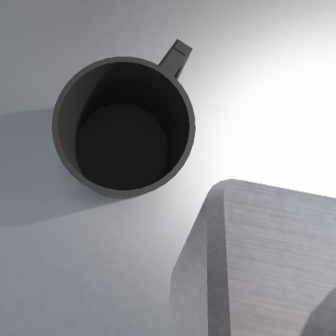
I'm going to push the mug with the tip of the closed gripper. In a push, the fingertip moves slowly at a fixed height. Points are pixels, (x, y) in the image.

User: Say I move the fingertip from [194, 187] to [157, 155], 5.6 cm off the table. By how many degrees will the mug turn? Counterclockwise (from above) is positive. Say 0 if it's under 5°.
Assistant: 0
